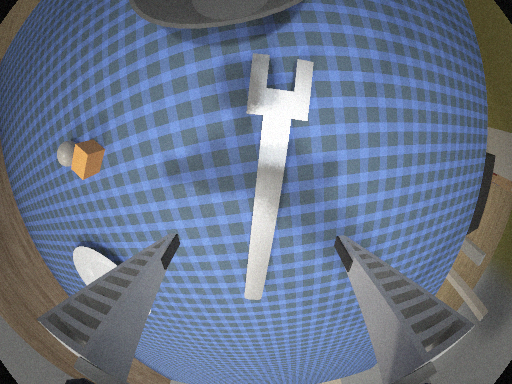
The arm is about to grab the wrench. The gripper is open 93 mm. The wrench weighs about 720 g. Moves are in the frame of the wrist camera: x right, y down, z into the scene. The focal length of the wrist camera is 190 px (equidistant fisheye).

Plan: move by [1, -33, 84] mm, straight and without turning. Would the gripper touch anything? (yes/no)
yes

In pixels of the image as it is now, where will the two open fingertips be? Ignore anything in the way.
[211, 187] and [303, 188]

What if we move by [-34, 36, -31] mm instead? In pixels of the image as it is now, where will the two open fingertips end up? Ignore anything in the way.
[115, 304] and [284, 329]

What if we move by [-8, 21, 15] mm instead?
[179, 262] and [313, 265]

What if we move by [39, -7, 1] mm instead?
[244, 228] and [386, 224]

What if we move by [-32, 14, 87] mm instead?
[183, 231] and [270, 234]
